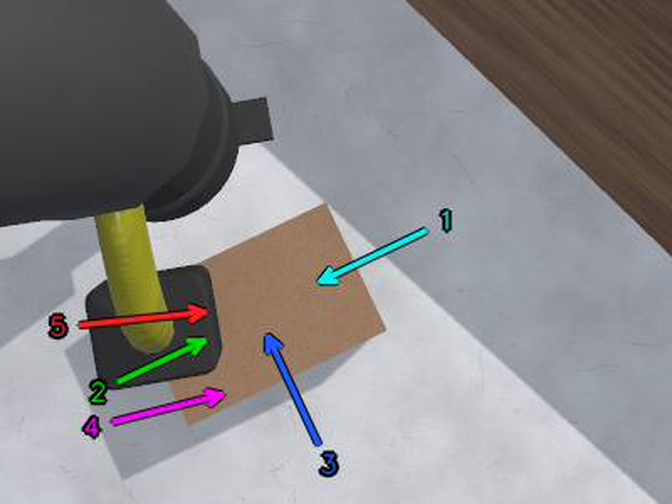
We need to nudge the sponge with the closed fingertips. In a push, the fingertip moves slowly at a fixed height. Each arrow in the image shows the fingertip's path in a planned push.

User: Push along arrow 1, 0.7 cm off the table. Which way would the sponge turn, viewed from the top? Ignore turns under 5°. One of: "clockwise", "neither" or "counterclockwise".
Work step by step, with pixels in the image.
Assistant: The push goes from [424, 231] to [320, 281].
In the image, it goes mostly left.
The center of mass is at [259, 311].
The push's line passes through the center of mass.
Pushing left, through the center of mass, slides it with almost no turn.
Answer: neither
